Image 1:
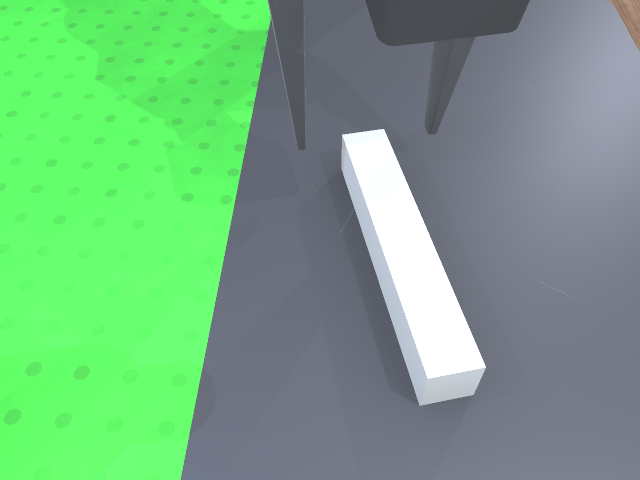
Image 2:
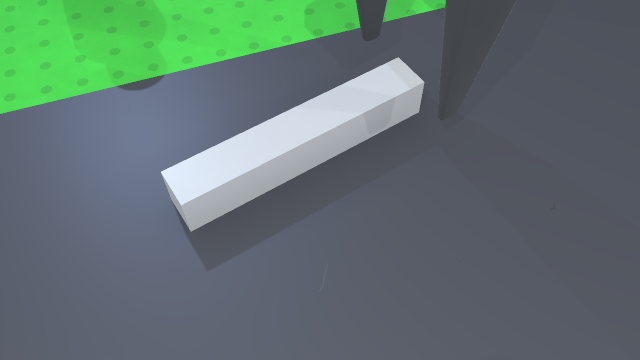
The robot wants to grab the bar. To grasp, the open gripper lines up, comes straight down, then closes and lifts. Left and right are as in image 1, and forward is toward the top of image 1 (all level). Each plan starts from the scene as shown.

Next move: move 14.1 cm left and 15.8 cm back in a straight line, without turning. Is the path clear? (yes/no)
no

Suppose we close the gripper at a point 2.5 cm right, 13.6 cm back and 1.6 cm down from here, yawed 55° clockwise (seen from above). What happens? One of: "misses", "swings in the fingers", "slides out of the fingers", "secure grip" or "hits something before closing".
slides out of the fingers

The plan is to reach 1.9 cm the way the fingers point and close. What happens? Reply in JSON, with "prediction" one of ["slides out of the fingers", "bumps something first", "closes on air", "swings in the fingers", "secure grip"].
{"prediction": "secure grip"}

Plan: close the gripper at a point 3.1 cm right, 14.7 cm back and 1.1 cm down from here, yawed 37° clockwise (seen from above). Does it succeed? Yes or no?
No

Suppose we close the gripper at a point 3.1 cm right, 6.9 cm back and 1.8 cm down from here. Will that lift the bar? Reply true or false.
true

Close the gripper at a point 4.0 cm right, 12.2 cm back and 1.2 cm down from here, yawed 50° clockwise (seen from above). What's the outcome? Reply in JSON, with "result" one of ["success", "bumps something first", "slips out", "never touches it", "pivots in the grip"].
{"result": "bumps something first"}

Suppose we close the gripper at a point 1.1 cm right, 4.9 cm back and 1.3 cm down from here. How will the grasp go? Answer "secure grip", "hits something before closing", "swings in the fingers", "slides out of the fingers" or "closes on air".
secure grip

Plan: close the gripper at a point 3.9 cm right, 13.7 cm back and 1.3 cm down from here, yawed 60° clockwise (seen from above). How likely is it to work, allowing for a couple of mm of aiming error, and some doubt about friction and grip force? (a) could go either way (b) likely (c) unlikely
c

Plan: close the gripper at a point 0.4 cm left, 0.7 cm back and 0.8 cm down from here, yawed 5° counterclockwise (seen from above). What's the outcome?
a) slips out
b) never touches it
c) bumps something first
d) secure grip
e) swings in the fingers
d

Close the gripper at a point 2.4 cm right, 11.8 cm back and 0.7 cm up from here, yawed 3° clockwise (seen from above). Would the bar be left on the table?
Yes.

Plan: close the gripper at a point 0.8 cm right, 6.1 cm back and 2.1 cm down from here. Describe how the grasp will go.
It's held firmly, and lifts cleanly.

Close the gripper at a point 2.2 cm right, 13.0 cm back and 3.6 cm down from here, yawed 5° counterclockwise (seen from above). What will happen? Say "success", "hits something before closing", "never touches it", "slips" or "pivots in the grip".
hits something before closing
